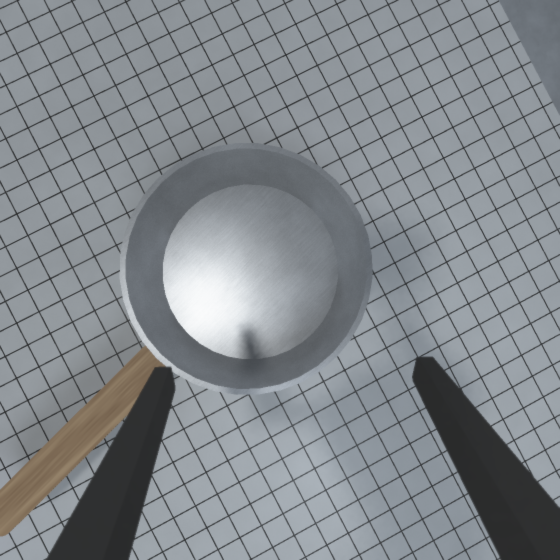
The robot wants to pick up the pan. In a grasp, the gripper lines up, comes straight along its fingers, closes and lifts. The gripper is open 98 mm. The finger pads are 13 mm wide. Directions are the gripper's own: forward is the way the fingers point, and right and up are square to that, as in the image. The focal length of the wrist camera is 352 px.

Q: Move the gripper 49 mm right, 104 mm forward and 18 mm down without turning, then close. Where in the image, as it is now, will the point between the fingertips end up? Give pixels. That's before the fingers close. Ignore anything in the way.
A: (352, 282)

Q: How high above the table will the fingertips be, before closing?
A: 19 mm

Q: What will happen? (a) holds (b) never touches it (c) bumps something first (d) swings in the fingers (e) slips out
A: d

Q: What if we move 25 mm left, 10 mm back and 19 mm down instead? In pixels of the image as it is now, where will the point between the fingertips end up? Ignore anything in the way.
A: (234, 428)

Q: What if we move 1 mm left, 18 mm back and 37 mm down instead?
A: (294, 469)

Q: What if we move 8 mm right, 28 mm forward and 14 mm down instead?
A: (305, 352)

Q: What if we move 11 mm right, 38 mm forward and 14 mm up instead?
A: (311, 293)

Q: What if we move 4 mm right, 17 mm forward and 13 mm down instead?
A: (299, 367)

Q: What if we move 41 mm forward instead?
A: (288, 314)

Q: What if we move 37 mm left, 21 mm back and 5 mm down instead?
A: (195, 426)

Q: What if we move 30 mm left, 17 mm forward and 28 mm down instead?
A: (230, 393)
